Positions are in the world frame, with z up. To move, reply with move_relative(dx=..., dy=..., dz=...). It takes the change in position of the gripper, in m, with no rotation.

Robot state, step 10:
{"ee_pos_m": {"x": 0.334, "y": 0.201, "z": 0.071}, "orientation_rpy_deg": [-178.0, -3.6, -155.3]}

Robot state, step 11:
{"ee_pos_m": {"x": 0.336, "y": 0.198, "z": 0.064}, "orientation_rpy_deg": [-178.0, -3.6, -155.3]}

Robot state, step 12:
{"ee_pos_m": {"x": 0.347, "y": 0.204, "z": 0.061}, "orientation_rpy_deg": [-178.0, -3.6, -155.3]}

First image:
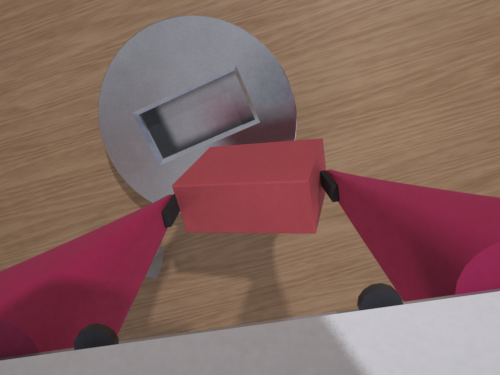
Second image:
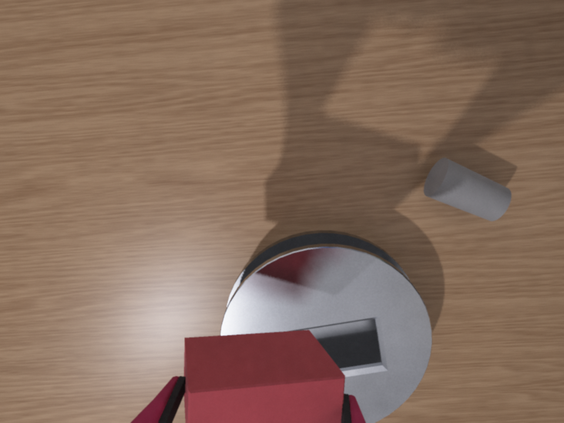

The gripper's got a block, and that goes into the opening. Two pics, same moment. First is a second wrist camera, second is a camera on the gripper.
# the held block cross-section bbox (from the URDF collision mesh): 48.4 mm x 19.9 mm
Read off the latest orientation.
[-178.0, -3.6, -155.3]
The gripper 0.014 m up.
move_relative(dx=0.000, dy=0.000, dz=0.014)
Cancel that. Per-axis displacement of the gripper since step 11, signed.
{"x": 0.011, "y": 0.006, "z": -0.003}
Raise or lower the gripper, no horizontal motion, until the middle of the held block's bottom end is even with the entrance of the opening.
move_relative(dx=0.000, dy=0.000, dz=-0.037)
